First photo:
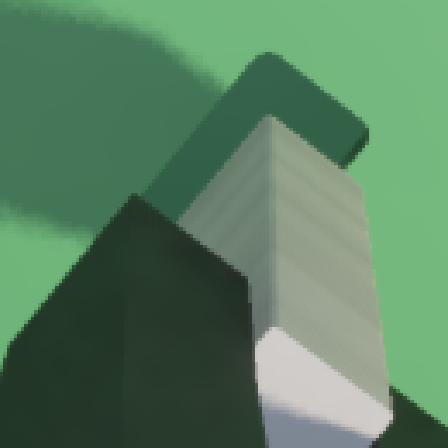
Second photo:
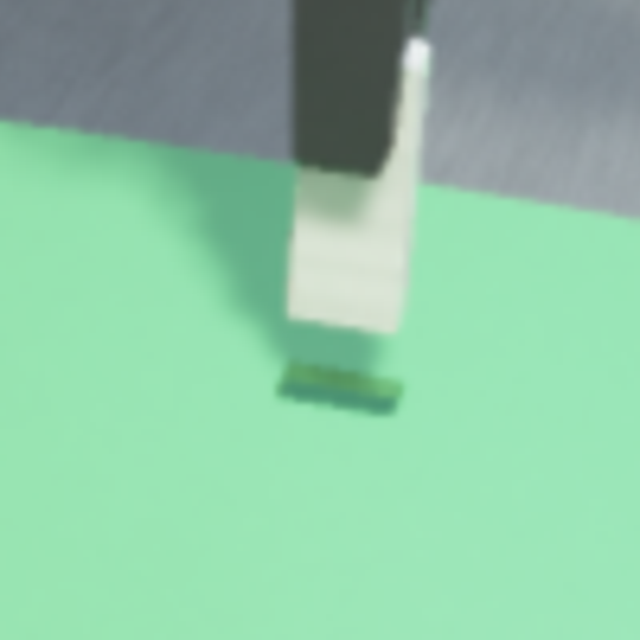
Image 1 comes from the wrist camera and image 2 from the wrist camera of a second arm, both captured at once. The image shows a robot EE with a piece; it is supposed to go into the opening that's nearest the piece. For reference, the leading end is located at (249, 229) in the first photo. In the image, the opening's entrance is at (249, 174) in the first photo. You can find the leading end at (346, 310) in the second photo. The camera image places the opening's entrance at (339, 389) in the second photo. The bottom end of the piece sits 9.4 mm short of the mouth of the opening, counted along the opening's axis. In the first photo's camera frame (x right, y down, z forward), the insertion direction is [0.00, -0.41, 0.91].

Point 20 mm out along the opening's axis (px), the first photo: (250, 304)
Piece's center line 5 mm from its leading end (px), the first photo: (249, 263)
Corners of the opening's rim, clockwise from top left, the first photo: (265, 44), (377, 132), (234, 299), (123, 216)
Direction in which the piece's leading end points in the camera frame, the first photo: [0.00, -0.41, 0.91]
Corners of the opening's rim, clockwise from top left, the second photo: (287, 361), (407, 381), (393, 418), (271, 397)
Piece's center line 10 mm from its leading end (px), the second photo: (354, 223)
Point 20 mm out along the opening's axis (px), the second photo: (354, 218)
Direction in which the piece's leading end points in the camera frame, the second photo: [0.00, 0.77, 0.63]
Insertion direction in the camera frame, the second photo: [0.00, 0.77, 0.63]
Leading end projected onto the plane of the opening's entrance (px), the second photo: (340, 389)
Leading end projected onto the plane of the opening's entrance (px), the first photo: (248, 173)
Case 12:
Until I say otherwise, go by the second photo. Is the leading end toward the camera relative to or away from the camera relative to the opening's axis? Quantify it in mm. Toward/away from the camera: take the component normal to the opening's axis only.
0 mm
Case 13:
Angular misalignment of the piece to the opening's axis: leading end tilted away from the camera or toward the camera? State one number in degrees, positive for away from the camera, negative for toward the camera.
0
